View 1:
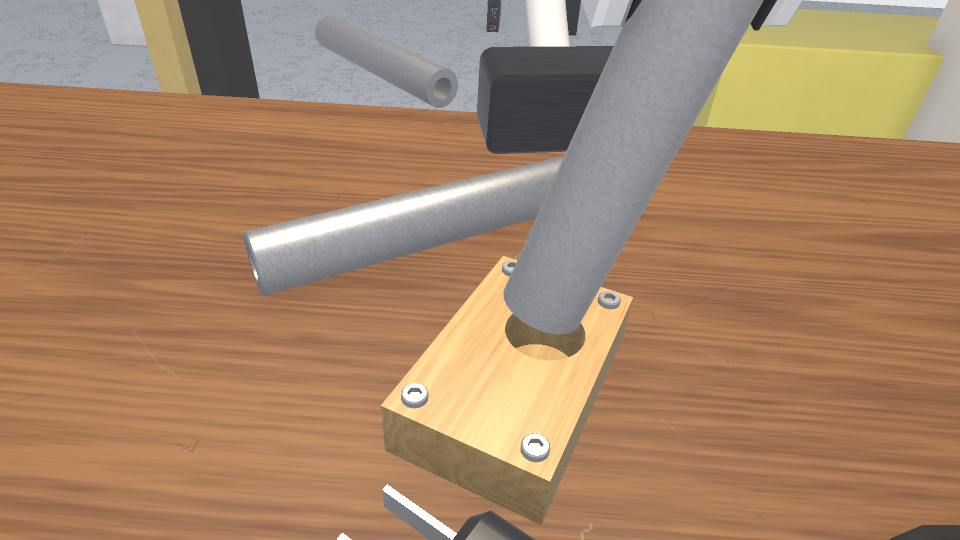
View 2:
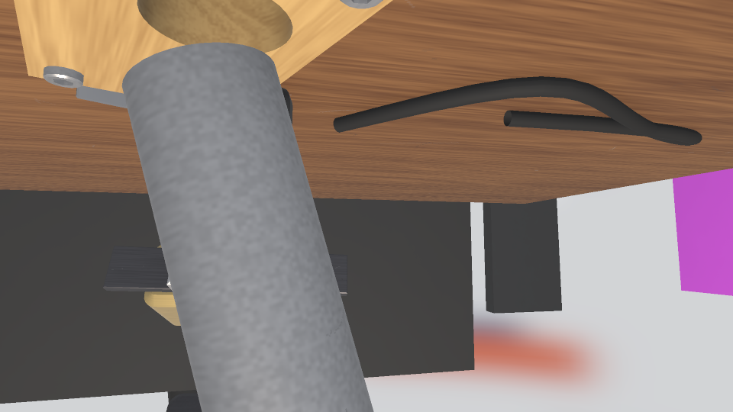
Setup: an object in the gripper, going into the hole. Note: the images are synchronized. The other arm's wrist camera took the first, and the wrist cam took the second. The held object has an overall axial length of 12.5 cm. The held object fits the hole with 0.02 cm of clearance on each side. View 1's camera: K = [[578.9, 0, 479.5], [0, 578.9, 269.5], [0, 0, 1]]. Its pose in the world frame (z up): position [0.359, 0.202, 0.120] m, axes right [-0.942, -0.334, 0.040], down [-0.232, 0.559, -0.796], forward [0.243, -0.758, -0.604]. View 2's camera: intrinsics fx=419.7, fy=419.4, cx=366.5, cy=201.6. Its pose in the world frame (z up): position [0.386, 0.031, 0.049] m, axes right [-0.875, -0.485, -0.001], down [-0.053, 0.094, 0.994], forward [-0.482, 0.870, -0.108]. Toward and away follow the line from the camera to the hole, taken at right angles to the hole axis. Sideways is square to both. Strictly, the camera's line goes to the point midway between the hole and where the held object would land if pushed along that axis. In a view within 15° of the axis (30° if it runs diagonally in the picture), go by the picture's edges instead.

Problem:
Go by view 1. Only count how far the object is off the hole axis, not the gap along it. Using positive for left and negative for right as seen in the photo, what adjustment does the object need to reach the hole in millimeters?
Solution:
-2 mm
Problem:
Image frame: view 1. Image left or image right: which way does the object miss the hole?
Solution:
Image left
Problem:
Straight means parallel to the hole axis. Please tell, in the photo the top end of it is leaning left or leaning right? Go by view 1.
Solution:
right
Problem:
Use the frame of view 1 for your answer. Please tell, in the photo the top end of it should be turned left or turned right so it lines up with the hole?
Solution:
left
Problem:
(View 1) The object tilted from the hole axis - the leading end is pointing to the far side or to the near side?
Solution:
Near side
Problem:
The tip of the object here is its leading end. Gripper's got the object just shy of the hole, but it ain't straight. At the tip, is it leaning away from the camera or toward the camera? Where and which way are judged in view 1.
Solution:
Toward
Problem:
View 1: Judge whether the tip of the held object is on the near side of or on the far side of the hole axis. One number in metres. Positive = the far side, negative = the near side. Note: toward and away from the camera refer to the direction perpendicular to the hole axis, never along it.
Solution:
-0.001
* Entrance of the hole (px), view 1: (545, 331)
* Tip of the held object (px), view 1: (542, 305)
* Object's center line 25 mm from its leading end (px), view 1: (583, 223)
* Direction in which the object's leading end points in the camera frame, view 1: [-0.32, 0.78, 0.54]
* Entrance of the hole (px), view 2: (219, 22)
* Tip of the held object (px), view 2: (204, 82)
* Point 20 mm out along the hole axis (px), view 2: (213, 158)
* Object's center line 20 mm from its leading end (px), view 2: (240, 216)
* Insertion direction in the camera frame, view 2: [0.00, -0.99, 0.11]
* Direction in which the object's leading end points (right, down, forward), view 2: [-0.28, -0.95, 0.09]
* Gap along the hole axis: 0.009 m
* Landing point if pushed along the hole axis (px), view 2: (206, 22)
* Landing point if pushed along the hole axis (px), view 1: (538, 331)
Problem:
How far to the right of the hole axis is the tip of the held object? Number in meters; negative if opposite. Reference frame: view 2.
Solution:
-0.002
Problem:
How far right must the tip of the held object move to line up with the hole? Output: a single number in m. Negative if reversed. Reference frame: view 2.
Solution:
0.002
